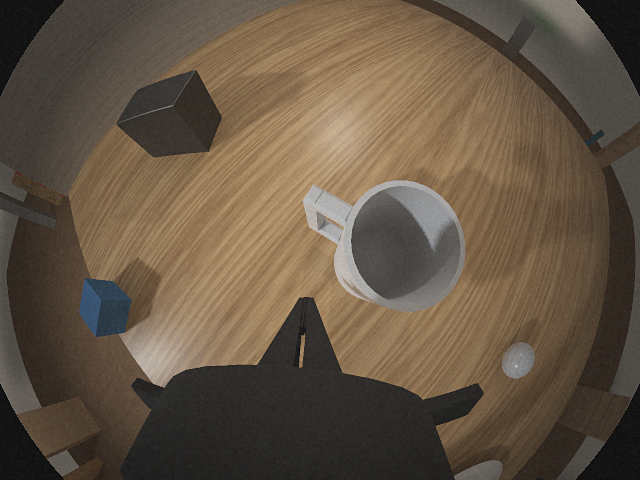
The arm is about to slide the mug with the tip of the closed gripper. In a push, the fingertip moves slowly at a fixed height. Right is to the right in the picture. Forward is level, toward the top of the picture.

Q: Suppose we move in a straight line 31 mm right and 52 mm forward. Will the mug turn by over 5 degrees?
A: Yes
